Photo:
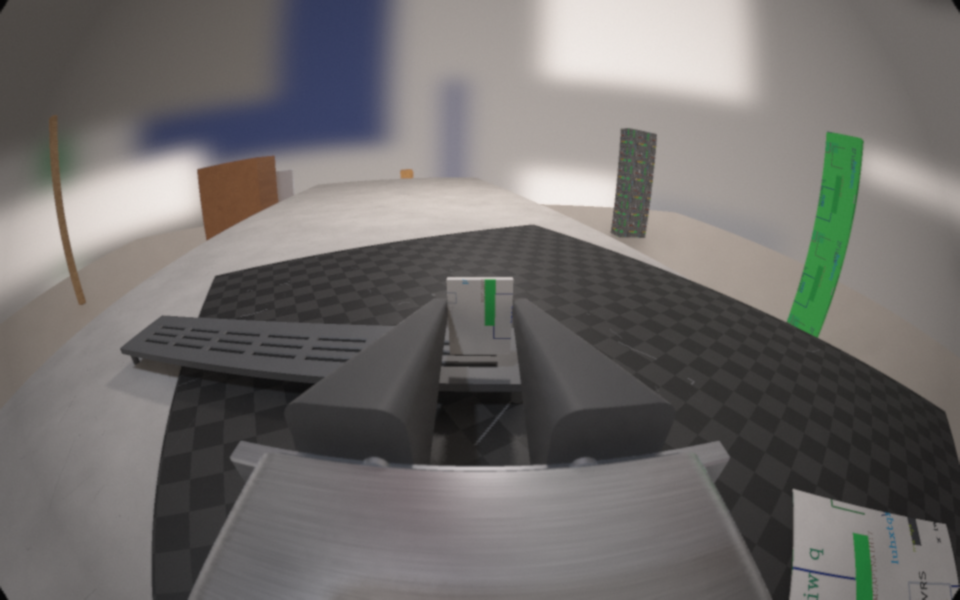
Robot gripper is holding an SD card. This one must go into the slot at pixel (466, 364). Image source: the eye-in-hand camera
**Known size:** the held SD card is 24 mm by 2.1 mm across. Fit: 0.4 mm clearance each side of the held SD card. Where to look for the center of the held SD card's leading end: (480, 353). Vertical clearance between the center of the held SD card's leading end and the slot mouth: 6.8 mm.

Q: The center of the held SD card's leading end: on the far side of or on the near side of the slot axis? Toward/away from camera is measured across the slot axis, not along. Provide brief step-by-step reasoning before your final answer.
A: Leading end at (480, 353), slot at (466, 364)
Gap along the axis ≈ 6.8 mm
Pushed straight in, it lands at (479, 367)
Its miss has a component of 2.9 px to the near side
Scale that way ≈ 1.39 px/mm
Offset = 2.9 / 1.39 = 2.1 mm
Final answer: Near side
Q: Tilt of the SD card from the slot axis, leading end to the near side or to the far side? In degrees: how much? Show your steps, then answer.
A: Leading end at (480, 353)
30 mm back along its center line: (480, 283)
If it were straight, that would be at (482, 284)
The difference has a component of 0.5 px to the far side
At about 1.03 px/mm, that's 0.5 / 1.03 = 0.5 mm
Its back end leans asin(0.5 / 30) = 1° that way, so its leading end points to the near side
Final answer: Near side, 1 deg
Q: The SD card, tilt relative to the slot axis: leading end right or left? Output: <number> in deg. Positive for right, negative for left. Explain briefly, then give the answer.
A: Leading end at (480, 353)
30 mm back along its center line: (480, 283)
If it were straight, that would be at (482, 284)
The difference has a component of 2.1 px left
At about 2.76 px/mm, that's 2.1 / 2.76 = 0.8 mm
Its back end leans asin(0.8 / 30) = 2° that way, so its leading end points right
Final answer: 2
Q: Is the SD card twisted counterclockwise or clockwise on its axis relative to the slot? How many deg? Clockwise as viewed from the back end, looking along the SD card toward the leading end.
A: Clockwise, 1 deg
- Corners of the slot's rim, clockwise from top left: (437, 361), (496, 362), (496, 366), (436, 365)
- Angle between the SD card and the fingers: 90 deg
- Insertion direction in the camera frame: [-0.03, 0.91, 0.42]
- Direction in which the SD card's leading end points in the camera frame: [0.00, 0.92, 0.40]
